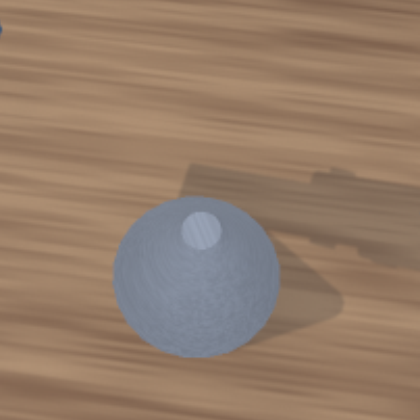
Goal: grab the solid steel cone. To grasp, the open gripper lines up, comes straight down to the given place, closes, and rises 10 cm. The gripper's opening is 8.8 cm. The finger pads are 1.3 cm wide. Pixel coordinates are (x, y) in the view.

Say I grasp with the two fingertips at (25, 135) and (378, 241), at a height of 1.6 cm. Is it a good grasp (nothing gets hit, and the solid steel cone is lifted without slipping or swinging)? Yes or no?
No
